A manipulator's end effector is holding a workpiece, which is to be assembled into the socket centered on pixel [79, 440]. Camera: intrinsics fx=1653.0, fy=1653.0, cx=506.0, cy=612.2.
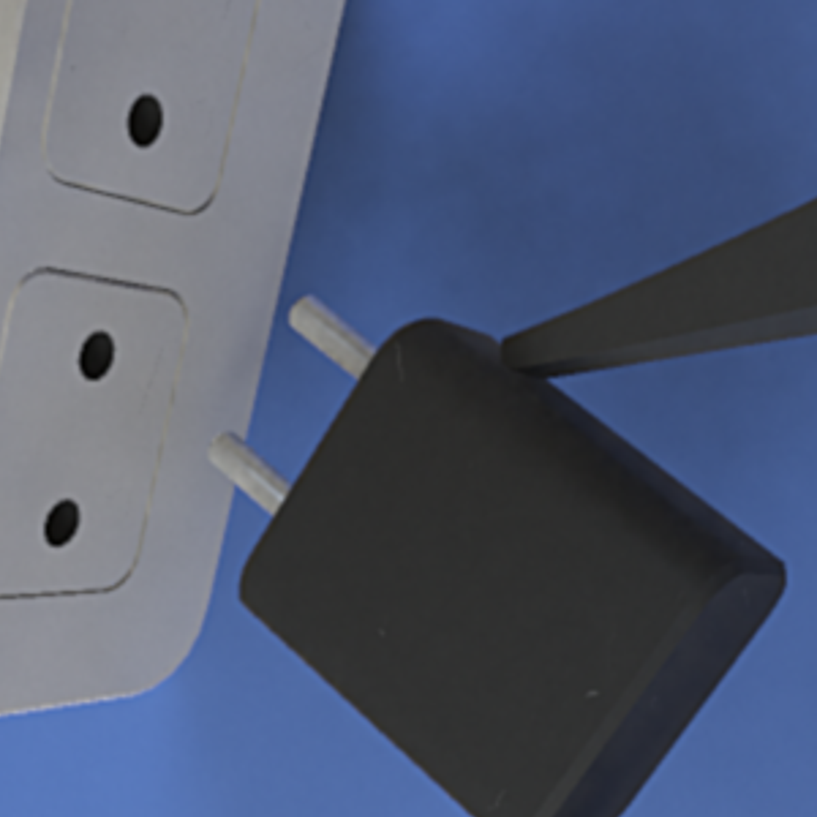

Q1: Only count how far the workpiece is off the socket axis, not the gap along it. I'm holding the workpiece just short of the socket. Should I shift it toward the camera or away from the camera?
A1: I should shift it toward the camera.
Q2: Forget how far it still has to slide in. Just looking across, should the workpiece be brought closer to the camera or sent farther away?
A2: closer
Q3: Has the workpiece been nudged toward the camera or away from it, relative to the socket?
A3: Away from it
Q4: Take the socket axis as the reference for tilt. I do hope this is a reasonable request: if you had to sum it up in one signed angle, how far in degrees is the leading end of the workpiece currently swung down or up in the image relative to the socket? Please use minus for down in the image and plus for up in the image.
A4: +19.3°
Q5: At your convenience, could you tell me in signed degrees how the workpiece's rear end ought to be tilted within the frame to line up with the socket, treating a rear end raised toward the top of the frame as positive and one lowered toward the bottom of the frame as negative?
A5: +19.3°
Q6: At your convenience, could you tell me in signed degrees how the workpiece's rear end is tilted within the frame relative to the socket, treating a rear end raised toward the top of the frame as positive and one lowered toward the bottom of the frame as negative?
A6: -19.3°
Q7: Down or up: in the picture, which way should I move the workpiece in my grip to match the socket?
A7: down
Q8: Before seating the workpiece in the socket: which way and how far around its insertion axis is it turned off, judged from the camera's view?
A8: clockwise 3.4°
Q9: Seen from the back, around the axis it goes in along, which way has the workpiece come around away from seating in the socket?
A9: Clockwise
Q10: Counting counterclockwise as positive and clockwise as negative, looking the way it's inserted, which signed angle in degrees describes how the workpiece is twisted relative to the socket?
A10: -3.4°
